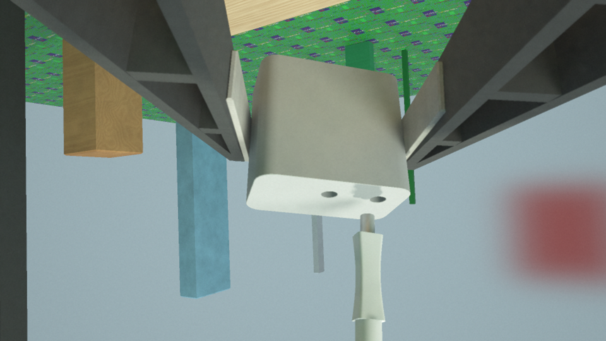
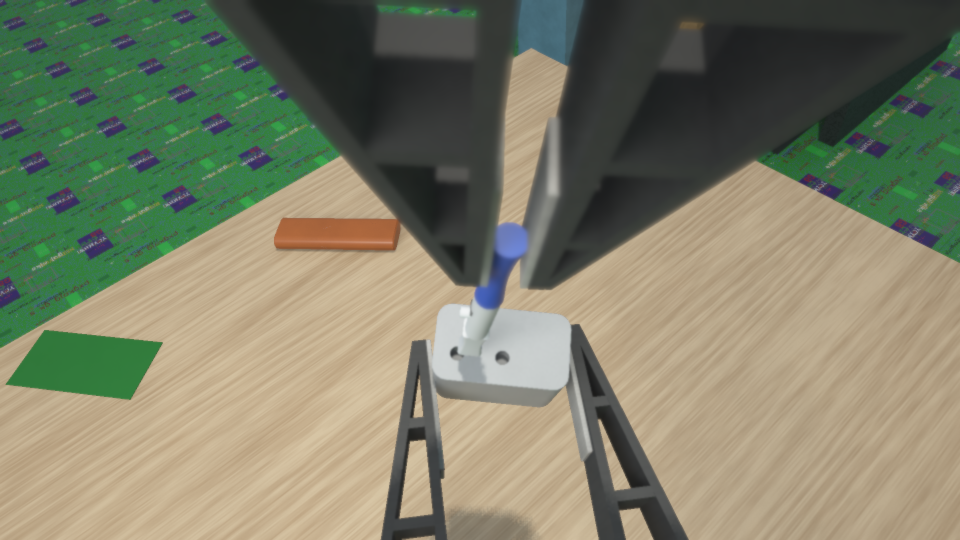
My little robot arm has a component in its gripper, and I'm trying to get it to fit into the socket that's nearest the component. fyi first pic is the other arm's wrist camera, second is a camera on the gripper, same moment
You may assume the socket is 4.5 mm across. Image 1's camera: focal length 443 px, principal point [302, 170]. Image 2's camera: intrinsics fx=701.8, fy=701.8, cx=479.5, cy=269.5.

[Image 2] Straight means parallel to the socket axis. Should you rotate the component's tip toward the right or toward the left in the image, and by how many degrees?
Toward the right, 3°
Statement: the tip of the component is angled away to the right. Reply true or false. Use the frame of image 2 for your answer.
false
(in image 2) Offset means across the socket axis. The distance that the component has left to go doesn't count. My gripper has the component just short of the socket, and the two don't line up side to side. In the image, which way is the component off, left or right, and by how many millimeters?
Right, 3.4 mm
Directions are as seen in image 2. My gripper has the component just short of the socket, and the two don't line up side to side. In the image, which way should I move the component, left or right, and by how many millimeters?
Left, 3.4 mm
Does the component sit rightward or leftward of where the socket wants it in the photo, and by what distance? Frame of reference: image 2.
Rightward, 3.4 mm
